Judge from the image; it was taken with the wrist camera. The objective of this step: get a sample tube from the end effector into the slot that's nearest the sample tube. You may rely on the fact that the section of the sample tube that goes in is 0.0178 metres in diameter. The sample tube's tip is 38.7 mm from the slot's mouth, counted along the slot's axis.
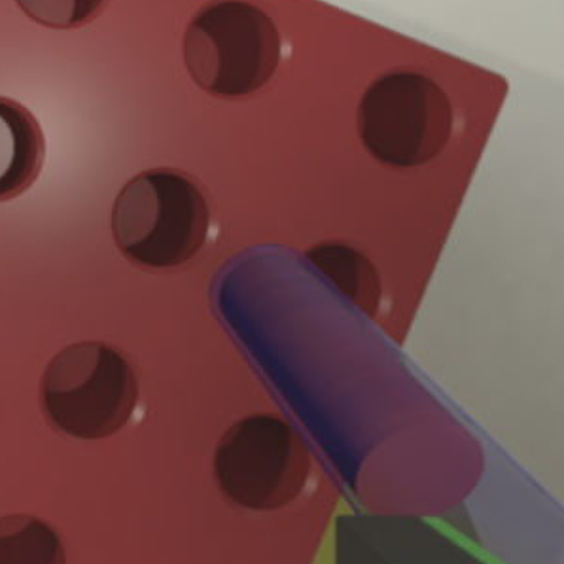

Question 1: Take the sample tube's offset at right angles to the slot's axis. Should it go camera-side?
Yes.
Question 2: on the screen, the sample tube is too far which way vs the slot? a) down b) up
a
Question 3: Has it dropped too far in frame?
Yes
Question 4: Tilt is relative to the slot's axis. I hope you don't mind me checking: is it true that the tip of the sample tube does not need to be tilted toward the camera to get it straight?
Yes
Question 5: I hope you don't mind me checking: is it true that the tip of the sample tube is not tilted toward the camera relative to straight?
No
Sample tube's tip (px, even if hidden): [258, 287]
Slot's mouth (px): [164, 220]
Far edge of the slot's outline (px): [209, 236]
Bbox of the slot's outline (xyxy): [117, 173, 212, 268]
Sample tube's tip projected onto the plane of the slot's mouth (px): [175, 253]
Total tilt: 21°
